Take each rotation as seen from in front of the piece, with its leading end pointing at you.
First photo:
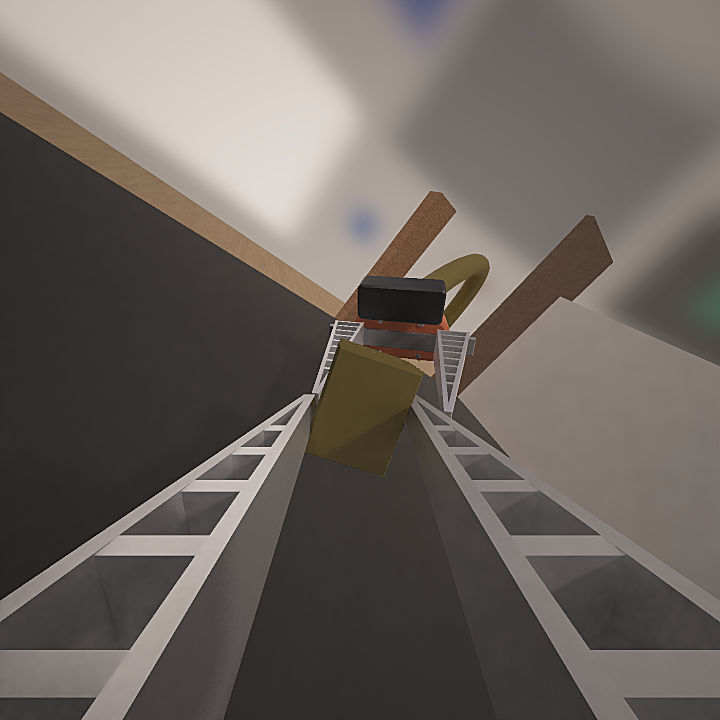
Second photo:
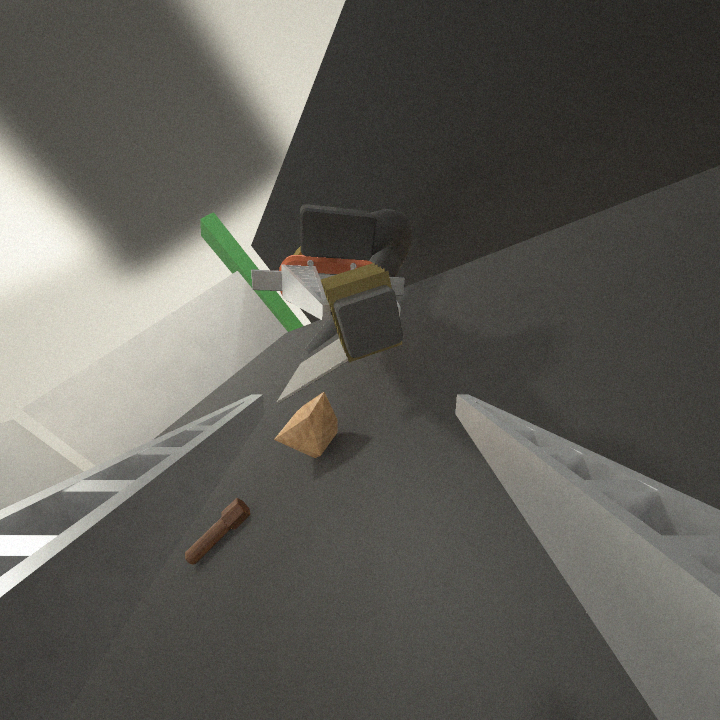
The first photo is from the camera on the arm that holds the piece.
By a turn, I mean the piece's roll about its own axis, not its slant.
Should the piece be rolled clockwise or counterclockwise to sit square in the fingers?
Clockwise
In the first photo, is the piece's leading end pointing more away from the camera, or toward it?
Away
